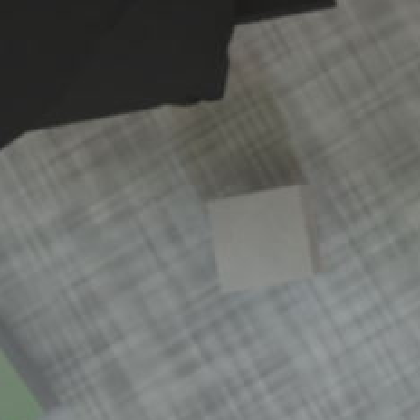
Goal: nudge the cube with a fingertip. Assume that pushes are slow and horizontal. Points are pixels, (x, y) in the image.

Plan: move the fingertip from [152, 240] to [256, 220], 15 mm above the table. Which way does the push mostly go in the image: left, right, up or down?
right

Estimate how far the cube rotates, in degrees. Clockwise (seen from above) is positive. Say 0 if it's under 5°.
25
